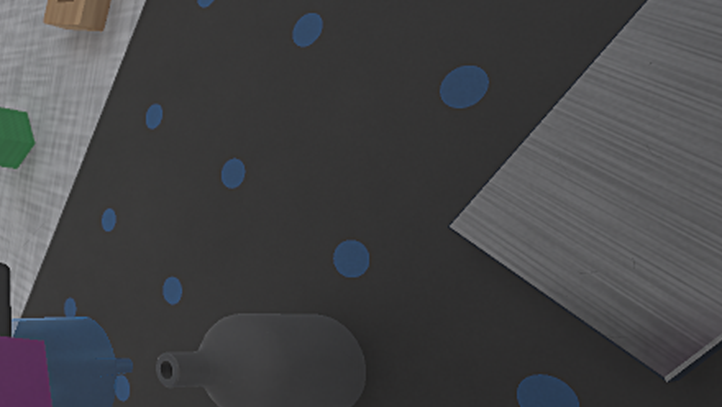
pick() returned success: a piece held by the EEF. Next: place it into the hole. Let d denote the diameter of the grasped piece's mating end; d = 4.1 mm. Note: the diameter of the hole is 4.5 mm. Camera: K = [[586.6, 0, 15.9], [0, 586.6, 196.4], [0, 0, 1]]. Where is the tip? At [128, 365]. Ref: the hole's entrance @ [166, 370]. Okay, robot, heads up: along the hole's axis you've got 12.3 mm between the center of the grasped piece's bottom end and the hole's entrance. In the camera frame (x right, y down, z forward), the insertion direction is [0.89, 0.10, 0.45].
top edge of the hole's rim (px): [165, 360]
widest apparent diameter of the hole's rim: 19 px
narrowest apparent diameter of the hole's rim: 12 px
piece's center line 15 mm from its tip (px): [76, 369]
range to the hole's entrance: 15.9 cm
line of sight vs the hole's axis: 49°
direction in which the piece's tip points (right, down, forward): [0.89, 0.07, 0.46]
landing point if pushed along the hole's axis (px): [167, 363]
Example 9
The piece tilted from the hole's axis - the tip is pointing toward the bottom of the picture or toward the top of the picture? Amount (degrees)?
2° up
